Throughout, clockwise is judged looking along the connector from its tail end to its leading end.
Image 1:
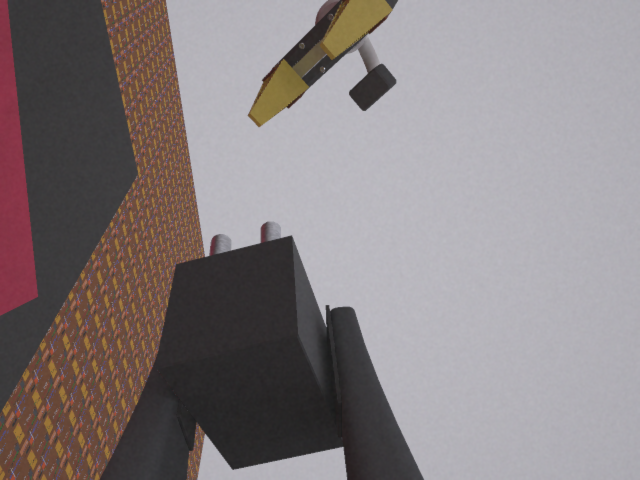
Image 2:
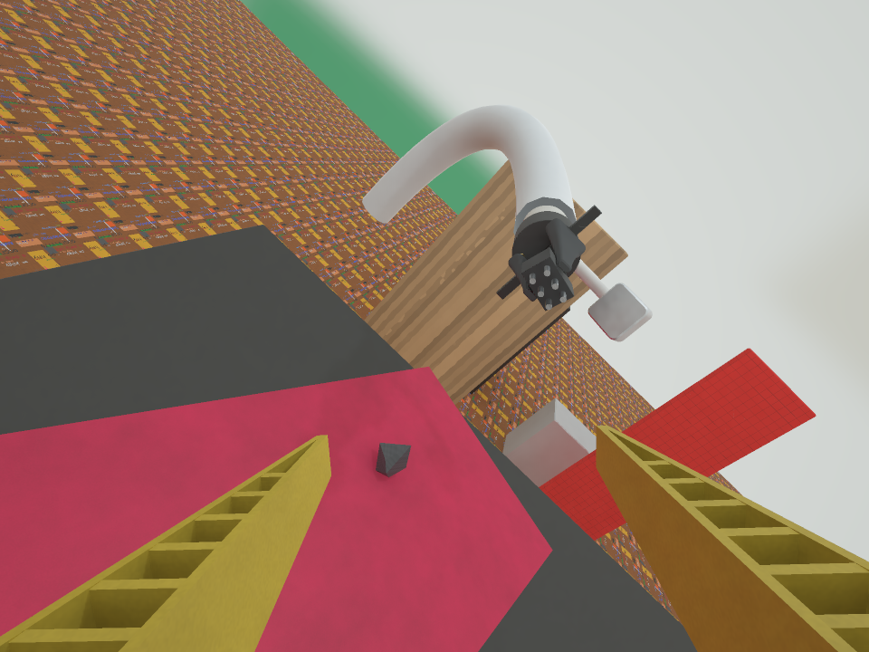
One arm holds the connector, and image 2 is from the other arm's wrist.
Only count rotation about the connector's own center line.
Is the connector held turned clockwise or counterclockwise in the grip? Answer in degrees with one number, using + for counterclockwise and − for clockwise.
12

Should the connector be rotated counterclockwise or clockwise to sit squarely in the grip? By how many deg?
clockwise, 12°
